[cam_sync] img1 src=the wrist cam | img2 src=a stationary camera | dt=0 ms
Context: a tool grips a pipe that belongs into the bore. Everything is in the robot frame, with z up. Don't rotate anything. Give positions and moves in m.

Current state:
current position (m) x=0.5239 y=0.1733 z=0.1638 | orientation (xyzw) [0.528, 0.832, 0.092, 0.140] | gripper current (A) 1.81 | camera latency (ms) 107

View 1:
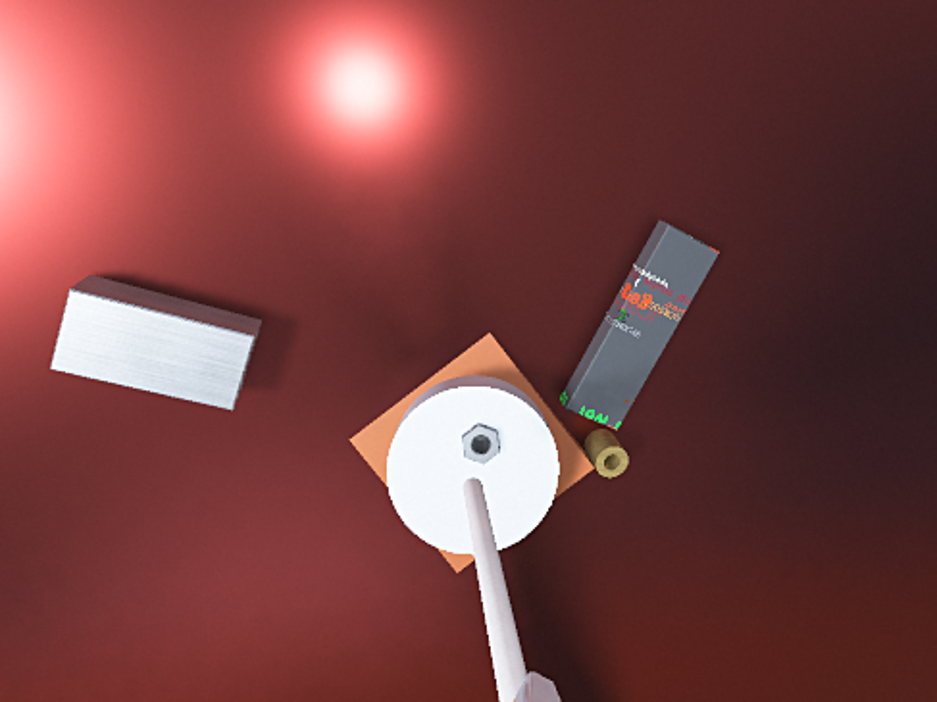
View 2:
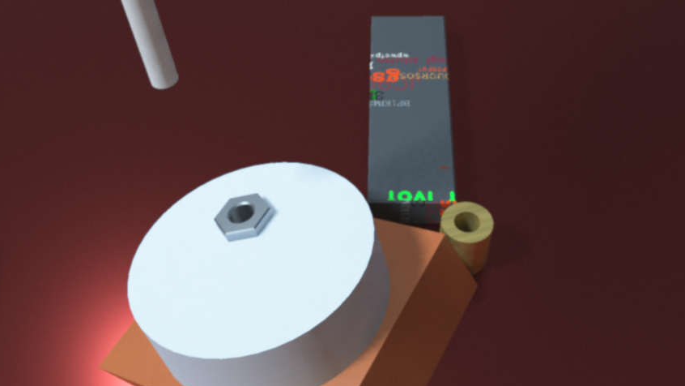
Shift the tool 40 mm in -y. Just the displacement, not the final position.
x=0.0000 y=-0.0400 z=0.0000
